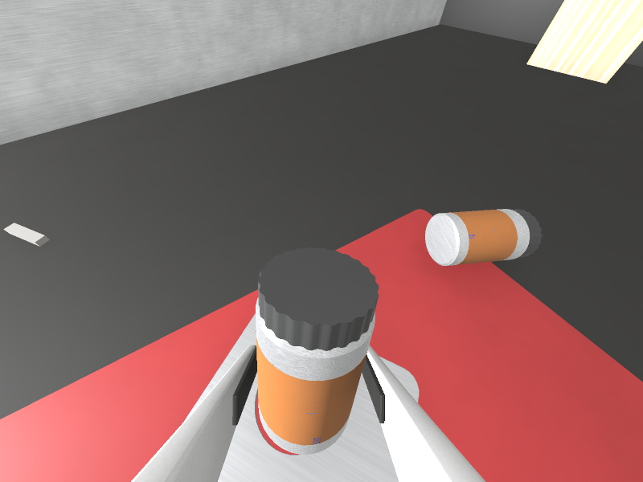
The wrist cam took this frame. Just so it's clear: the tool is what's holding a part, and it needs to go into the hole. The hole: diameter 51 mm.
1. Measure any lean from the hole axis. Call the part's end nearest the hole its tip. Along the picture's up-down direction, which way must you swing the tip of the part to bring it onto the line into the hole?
Upward
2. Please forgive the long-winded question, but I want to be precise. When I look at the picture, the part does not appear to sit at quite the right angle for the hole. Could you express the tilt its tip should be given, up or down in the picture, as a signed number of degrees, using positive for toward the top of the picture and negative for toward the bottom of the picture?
+22°
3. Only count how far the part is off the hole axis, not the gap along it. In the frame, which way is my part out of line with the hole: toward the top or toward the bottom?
bottom
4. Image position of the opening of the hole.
(296, 400)
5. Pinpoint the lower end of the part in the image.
(304, 400)
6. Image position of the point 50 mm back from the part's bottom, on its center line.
(312, 338)
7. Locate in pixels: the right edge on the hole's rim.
(337, 400)
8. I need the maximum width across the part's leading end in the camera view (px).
89 px
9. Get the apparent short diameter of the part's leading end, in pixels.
83 px
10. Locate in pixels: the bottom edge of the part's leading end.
(304, 451)
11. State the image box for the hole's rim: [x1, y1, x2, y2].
[254, 355, 337, 454]
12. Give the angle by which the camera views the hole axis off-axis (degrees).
7°
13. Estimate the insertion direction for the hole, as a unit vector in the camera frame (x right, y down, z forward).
[-0.06, 0.65, 0.76]
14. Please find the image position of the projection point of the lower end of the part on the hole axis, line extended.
(296, 394)
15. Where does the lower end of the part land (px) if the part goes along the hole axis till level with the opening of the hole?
(304, 404)
